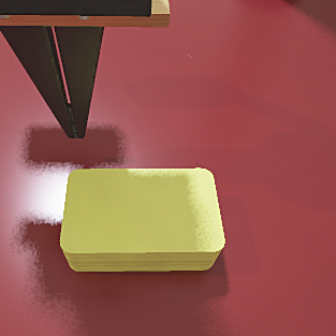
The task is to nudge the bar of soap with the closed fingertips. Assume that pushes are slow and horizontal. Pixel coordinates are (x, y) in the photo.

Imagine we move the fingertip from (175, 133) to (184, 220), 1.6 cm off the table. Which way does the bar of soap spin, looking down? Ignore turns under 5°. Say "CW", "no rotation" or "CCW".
CW
